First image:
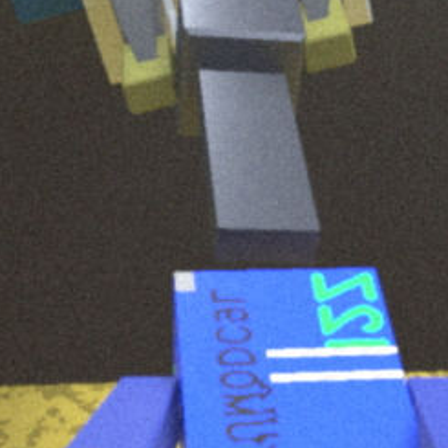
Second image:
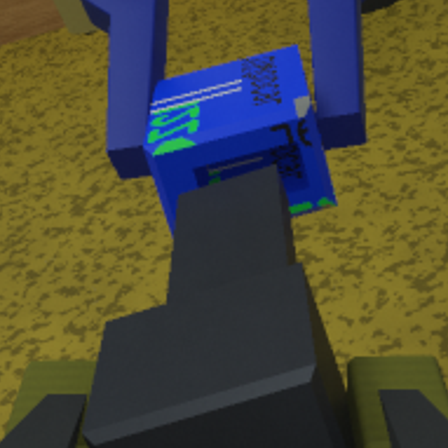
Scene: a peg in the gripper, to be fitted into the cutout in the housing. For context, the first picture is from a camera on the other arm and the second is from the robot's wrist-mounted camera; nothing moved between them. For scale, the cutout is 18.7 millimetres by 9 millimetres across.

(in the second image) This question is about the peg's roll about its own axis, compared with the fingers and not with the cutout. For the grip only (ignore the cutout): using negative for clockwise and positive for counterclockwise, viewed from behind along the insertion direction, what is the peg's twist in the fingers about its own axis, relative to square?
18°
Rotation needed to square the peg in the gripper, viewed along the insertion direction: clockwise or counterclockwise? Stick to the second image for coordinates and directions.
Clockwise
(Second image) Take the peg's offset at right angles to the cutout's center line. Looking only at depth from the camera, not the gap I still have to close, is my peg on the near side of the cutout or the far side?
It's on the near side.
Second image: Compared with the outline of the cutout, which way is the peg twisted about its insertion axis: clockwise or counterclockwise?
It's twisted counterclockwise.
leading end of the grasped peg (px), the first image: (267, 246)
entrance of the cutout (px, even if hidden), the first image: (259, 316)
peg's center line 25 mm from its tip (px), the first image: (252, 160)
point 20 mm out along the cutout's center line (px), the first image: (247, 238)
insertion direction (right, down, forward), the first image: [0.12, 0.67, -0.74]
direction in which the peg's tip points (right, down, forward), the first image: [0.12, 0.67, -0.74]
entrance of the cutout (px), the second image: (251, 178)
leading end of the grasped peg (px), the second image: (233, 197)
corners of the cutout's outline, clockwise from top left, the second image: (192, 168), (297, 141), (310, 187), (206, 214)
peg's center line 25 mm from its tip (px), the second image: (234, 270)
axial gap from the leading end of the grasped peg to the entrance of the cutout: 14 mm
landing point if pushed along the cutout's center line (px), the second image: (233, 165)
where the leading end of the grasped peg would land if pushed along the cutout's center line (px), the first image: (276, 300)
